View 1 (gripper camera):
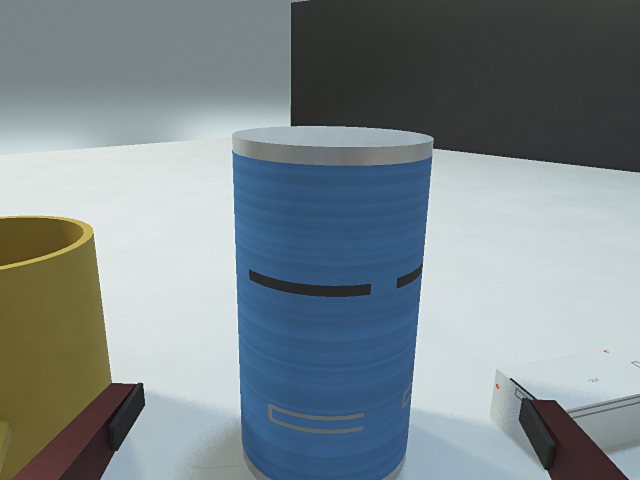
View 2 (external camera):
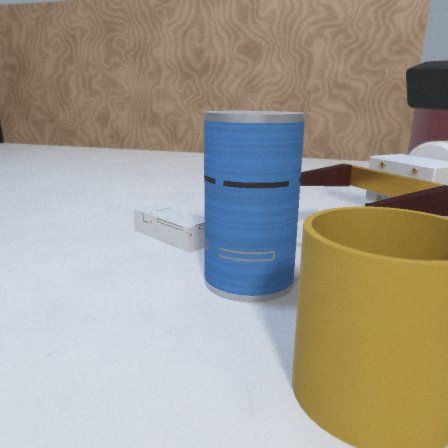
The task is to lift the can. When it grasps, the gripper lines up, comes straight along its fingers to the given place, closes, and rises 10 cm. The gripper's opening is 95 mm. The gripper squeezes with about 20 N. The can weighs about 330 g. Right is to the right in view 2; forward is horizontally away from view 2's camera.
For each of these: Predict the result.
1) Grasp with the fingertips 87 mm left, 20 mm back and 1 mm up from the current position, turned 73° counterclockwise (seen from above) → A finger hits the can on the way in.
